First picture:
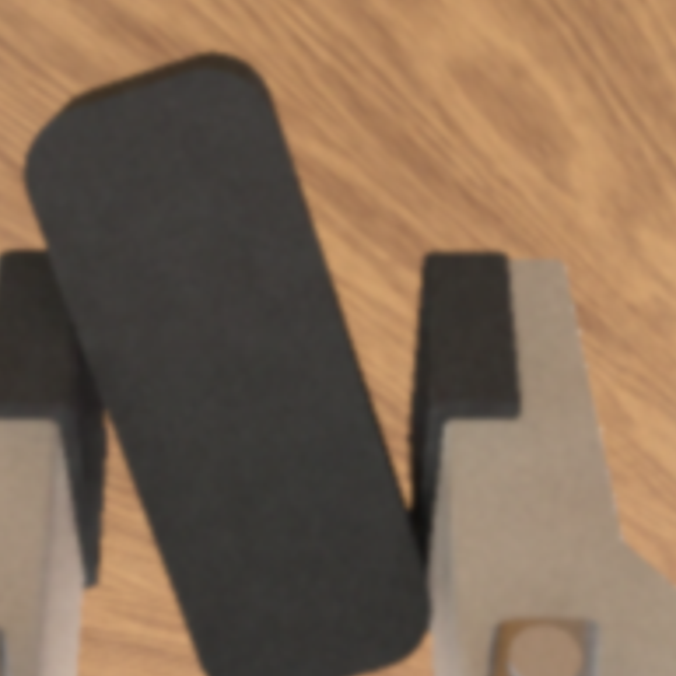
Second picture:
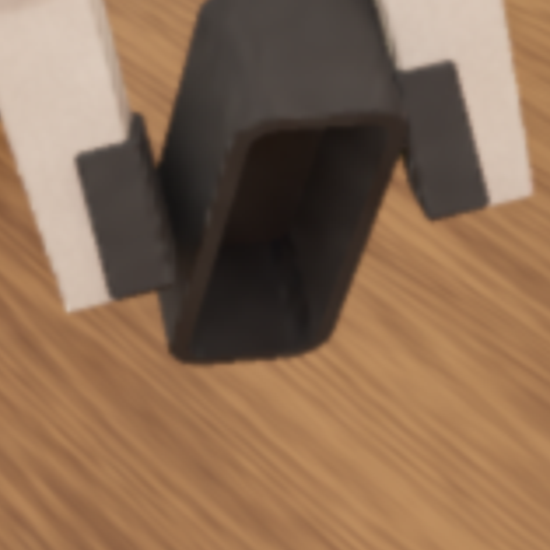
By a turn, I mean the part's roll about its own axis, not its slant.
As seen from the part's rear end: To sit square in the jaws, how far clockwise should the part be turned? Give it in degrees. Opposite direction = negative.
18
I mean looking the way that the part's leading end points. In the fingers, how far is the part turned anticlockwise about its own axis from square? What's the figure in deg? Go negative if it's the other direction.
18
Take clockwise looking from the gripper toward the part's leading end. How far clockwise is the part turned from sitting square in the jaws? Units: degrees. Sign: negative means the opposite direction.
-18
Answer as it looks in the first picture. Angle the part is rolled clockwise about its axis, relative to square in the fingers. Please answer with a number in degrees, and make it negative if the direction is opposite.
-18
